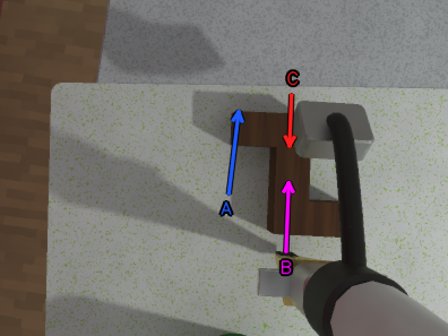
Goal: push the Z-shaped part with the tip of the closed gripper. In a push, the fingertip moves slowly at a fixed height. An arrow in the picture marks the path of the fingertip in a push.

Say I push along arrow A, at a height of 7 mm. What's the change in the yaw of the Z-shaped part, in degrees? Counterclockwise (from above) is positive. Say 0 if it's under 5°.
-20
